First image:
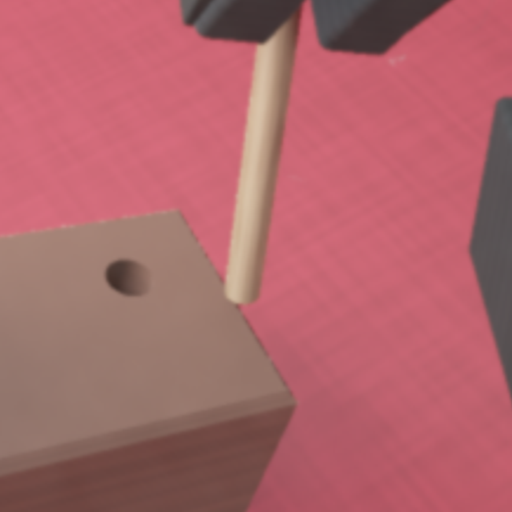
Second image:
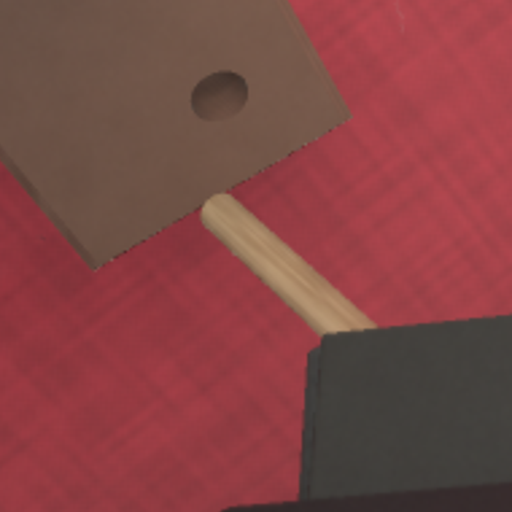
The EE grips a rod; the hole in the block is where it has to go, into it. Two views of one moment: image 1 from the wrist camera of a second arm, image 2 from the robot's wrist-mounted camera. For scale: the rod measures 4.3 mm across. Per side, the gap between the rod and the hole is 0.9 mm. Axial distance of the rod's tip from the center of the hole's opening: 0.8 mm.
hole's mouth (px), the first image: (129, 277)
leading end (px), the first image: (241, 297)
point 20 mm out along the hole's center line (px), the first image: (168, 154)
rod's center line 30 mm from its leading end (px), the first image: (273, 72)
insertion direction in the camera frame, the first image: [-0.23, 0.74, 0.63]
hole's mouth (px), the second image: (219, 96)
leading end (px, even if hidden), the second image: (216, 209)
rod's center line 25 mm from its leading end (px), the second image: (339, 323)
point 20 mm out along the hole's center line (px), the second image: (280, 214)
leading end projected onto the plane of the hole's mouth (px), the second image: (214, 204)
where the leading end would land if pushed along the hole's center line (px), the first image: (240, 302)
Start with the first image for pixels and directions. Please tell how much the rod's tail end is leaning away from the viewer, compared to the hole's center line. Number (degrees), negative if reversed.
+9
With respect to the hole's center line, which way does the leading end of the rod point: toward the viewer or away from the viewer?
toward
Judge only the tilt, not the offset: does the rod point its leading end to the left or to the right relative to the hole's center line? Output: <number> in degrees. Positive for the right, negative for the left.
+11
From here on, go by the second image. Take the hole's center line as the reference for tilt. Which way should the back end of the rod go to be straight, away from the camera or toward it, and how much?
Away from the camera, 4 degrees.
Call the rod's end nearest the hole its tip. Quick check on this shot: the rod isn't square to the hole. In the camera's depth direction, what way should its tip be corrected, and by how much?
Toward the camera, 4°
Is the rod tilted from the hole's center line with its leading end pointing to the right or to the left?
left
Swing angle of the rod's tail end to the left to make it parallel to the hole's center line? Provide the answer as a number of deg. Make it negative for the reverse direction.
+14
